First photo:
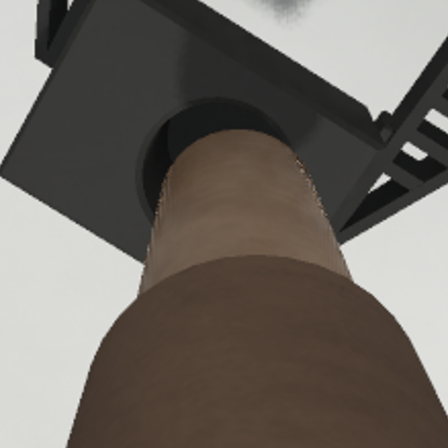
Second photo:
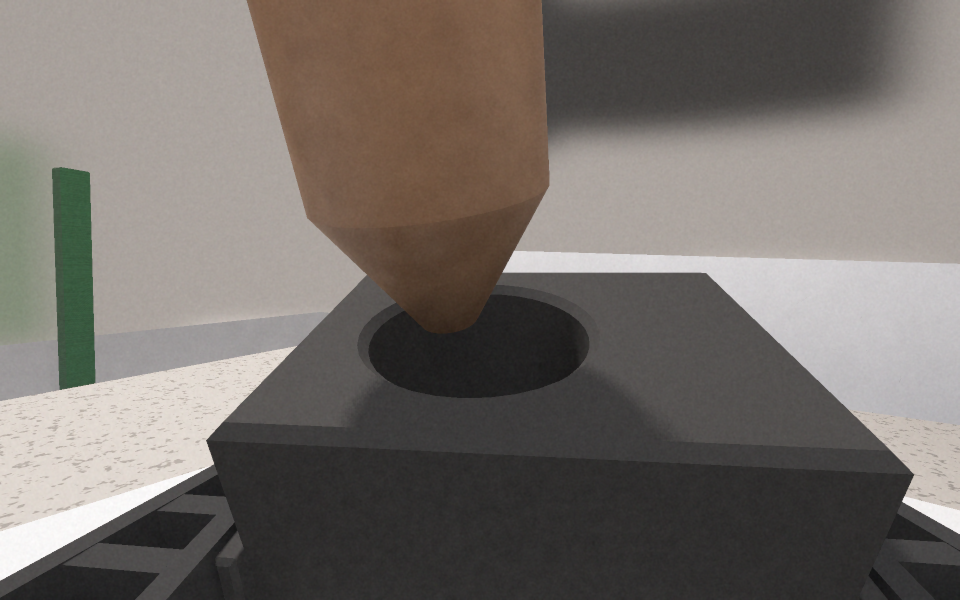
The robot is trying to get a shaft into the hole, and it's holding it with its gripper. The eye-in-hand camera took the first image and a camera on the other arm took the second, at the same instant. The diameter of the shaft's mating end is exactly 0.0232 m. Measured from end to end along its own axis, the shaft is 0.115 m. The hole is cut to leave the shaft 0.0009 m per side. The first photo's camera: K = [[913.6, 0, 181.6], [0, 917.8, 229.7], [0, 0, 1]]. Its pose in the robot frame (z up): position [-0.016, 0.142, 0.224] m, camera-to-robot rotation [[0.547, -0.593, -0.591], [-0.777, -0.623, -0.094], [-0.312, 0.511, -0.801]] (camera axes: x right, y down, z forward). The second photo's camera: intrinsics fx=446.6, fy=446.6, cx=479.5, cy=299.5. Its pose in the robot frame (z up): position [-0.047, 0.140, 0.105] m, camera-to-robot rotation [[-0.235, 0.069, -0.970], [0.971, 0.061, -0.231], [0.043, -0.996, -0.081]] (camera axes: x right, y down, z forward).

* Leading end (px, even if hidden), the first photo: (235, 183)
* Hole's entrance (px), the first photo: (216, 179)
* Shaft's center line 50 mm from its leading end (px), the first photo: (244, 297)
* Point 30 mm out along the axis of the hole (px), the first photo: (198, 232)
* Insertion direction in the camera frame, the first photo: [0.12, -0.29, 0.95]
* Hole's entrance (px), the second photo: (478, 327)
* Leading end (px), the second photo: (449, 319)
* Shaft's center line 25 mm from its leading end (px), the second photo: (409, 65)
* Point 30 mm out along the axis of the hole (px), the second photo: (465, 22)
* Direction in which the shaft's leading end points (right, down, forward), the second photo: [0.11, 0.90, 0.42]
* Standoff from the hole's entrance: 1.8 mm
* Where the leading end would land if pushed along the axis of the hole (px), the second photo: (450, 333)
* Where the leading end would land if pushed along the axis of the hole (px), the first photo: (236, 181)

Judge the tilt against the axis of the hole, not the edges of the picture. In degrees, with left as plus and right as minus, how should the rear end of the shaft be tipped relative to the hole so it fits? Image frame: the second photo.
-4.4°

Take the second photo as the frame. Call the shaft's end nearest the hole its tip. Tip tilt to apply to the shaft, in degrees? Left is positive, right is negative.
+4.4°

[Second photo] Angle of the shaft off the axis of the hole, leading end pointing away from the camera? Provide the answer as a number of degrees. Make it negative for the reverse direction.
+1.3

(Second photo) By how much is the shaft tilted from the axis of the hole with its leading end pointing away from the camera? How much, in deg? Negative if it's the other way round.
+1.3

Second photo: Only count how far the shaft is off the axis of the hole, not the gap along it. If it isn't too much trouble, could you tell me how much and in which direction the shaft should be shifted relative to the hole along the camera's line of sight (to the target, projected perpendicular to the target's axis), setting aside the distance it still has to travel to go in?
1.1 mm away from the camera

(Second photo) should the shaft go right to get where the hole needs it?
yes

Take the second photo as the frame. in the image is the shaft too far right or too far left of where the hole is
too far left
